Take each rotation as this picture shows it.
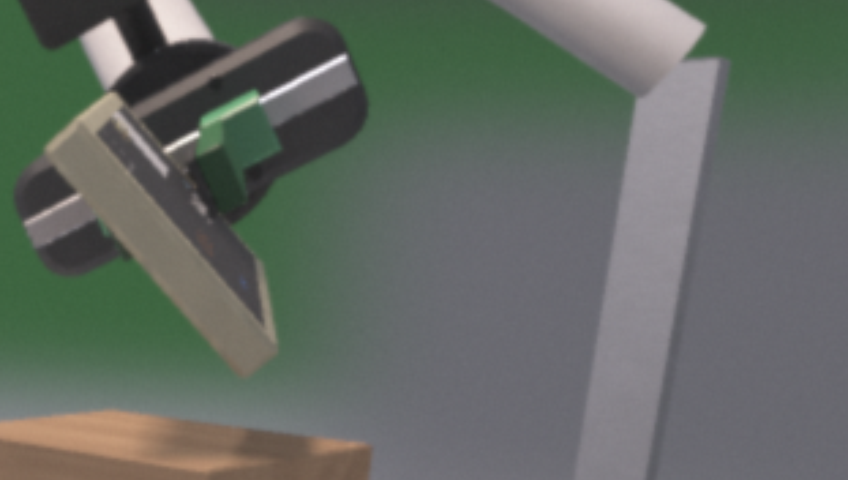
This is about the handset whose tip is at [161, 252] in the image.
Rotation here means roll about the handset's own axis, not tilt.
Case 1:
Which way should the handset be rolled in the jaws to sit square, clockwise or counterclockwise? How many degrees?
Clockwise, 15°
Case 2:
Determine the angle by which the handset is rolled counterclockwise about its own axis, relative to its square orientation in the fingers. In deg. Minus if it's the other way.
15
